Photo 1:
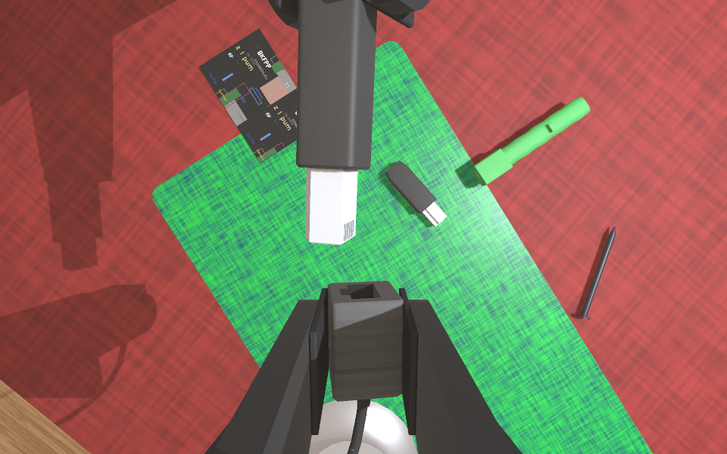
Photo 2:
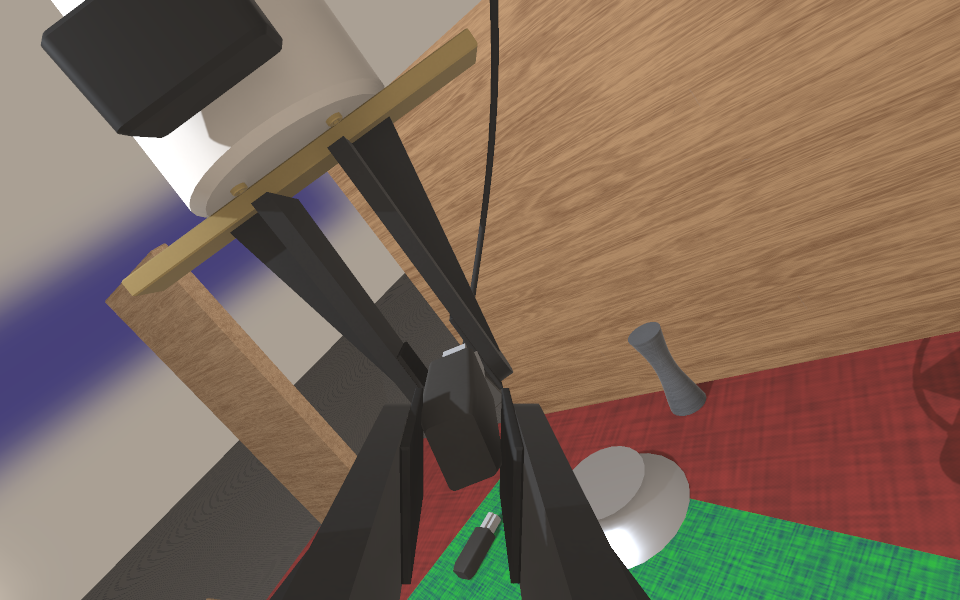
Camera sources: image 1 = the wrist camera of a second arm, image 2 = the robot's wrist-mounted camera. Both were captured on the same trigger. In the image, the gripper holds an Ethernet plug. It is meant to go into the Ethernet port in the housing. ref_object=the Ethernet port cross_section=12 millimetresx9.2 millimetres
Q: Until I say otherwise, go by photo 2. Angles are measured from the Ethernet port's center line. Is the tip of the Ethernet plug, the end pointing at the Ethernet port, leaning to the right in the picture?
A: Yes
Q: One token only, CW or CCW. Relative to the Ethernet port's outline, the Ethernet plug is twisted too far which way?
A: CW
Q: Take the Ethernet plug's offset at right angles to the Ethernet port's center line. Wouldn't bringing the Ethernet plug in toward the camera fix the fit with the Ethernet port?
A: No
